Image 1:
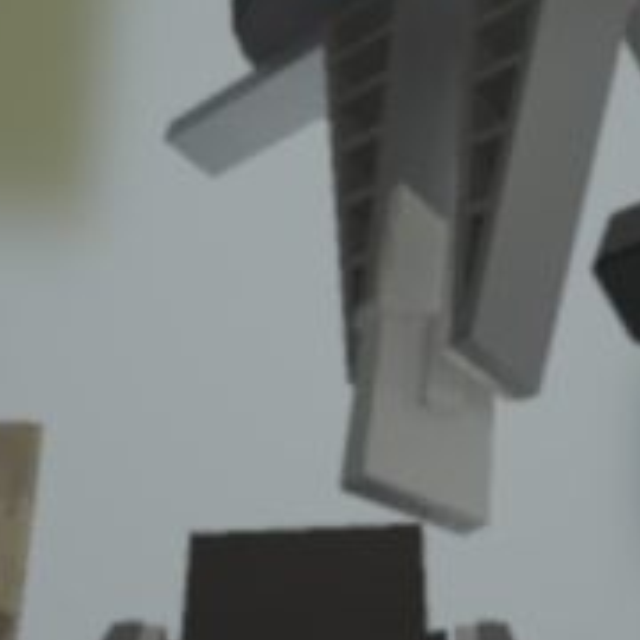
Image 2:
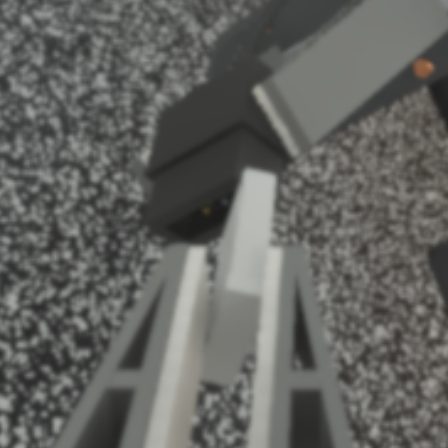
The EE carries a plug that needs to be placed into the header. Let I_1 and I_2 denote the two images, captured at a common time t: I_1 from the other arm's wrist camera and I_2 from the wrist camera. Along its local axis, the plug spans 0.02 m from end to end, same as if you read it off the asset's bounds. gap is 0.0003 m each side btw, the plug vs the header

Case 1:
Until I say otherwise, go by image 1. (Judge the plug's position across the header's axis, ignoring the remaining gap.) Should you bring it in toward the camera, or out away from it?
In toward the camera

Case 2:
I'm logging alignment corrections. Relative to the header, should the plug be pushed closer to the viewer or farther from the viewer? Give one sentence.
It should be pushed closer to the viewer.

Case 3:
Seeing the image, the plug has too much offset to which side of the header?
The right

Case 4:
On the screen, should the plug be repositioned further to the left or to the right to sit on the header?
It should be repositioned further to the left.

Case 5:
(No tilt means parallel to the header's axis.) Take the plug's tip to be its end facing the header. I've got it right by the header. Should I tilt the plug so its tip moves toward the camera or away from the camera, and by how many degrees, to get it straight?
Tip away from the camera, 7.2°

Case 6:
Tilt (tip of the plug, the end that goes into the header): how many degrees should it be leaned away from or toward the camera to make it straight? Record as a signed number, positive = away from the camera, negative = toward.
7.2°

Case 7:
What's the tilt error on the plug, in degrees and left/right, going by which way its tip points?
7.9° left

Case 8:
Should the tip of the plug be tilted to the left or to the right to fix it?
The tip should be tilted to the right.
